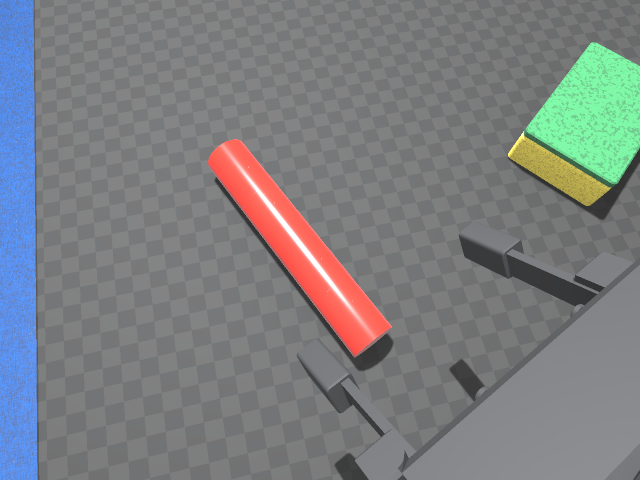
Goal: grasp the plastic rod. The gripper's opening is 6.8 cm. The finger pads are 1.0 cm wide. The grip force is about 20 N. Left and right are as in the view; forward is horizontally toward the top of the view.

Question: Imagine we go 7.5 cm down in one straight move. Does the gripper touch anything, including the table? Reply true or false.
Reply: false
